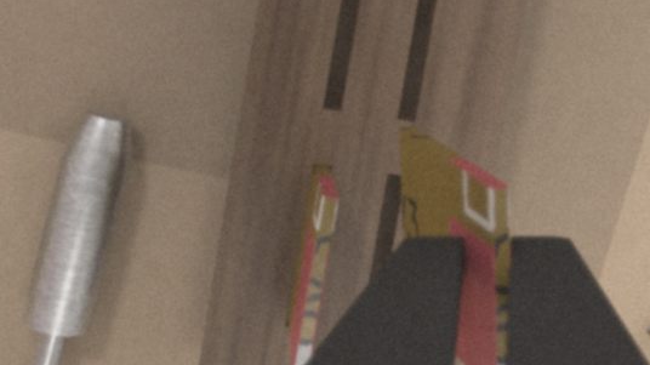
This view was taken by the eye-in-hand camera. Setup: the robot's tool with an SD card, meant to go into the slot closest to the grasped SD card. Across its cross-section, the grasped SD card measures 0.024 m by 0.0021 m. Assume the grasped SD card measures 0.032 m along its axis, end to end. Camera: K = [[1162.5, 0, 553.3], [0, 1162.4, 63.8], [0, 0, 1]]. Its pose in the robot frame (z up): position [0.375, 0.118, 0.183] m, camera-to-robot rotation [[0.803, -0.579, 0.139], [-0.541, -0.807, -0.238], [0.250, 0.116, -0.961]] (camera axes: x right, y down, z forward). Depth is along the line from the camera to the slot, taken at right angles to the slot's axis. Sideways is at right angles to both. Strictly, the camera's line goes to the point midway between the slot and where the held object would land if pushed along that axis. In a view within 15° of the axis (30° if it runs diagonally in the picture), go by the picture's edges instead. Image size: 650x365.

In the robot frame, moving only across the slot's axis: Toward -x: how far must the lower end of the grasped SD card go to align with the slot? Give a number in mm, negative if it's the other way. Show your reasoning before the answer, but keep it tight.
Move to the right ≈ -5.7 mm, along [0.98, -0.19, 0.00]
Move away from the viewer ≈ 9.1 mm, along [-0.19, -0.98, 0.00]
x: -5.7 × 0.98 + 9.1 × -0.19 = -7.3 mm
Final answer: 7.3
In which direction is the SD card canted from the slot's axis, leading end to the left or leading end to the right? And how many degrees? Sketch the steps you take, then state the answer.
Leading end at (409, 214)
30 mm back along its center line: (495, 287)
If it were straight, that would be at (445, 281)
The difference has a component of 43.4 px to the right
At about 9.23 px/mm, that's 43.4 / 9.23 = 4.7 mm
Its tail end leans asin(4.7 / 30) = 9° that way, so its leading end points to the left
Final answer: 9° left
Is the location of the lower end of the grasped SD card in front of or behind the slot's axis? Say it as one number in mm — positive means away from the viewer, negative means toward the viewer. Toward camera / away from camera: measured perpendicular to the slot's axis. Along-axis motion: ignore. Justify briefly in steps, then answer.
Leading end at (409, 214), slot at (382, 255)
Gap along the axis ≈ 18.6 mm
Pushed straight in, it lands at (393, 184)
Its miss has a component of 58.9 px toward the viewer
Scale that way ≈ 6.47 px/mm
Offset = 58.9 / 6.47 = 9.1 mm
Final answer: -9.1
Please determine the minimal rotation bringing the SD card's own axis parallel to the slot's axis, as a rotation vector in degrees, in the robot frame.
[-8, -8, 0]
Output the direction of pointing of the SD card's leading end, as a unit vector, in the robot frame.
[-0.13, 0.14, -0.98]
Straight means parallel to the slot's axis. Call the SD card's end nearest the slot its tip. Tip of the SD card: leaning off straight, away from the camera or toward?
Toward
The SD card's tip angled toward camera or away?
toward
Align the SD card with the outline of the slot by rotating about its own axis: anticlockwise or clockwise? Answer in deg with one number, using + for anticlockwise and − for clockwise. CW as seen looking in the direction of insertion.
-13
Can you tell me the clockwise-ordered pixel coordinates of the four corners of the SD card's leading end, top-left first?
(398, 128), (413, 126), (420, 298), (405, 301)
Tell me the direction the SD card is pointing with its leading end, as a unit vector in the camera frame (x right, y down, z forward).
[-0.43, -0.15, 0.89]
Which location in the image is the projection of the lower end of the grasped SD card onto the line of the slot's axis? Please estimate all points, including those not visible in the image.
(397, 292)
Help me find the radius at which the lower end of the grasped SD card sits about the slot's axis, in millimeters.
10.7
